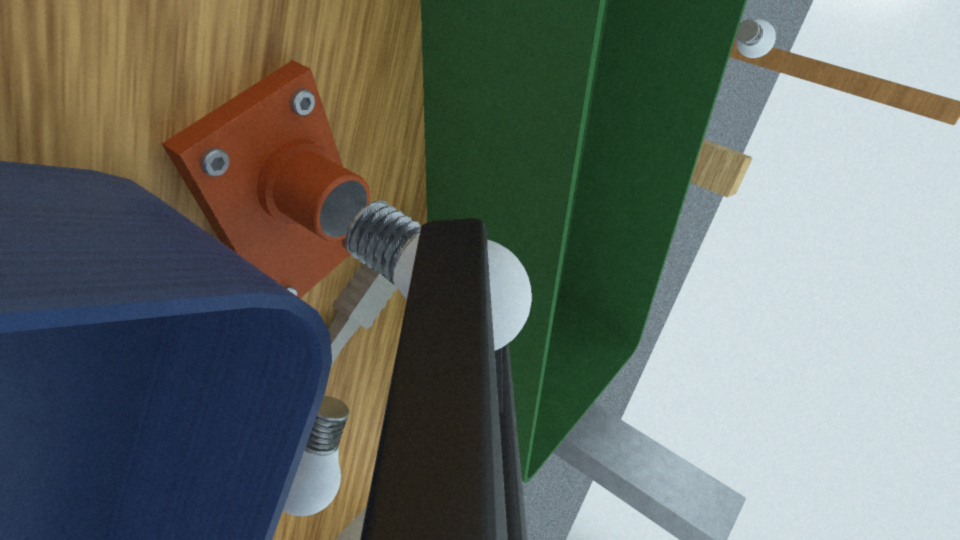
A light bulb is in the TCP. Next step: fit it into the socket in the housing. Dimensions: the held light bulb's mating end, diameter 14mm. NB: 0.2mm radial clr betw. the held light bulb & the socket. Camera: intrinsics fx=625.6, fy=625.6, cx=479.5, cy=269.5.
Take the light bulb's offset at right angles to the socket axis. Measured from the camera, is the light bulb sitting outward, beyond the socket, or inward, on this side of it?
Inward

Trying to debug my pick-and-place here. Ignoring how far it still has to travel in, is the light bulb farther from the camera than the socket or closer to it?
Closer

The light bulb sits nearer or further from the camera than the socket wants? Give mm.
Nearer, 5 mm.

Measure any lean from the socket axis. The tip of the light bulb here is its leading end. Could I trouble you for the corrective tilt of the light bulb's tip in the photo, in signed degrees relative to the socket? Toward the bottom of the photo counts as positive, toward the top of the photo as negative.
+2°

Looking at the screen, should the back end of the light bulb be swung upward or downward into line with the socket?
upward

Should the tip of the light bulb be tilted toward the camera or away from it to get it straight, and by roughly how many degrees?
Away from the camera, 8°
